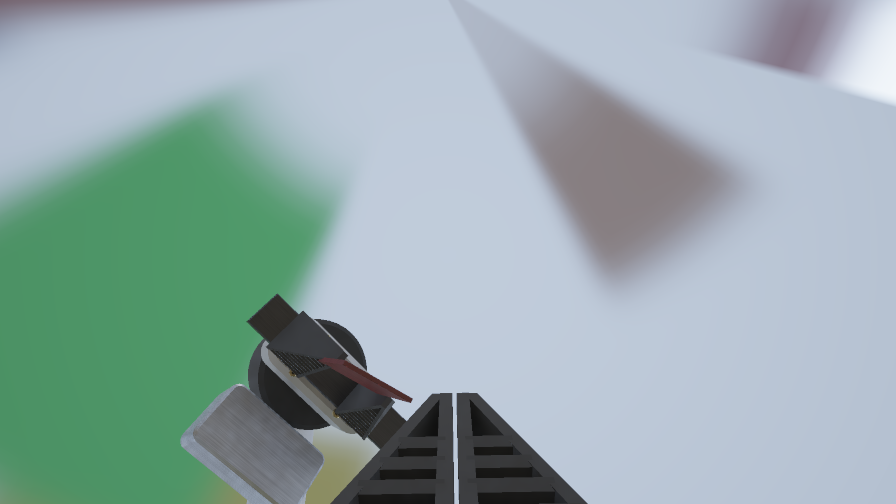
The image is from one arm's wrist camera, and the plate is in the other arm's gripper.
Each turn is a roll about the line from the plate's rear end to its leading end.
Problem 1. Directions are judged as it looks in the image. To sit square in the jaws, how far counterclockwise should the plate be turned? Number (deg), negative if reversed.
-14.2
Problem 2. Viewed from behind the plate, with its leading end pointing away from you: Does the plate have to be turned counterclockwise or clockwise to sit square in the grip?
Counterclockwise
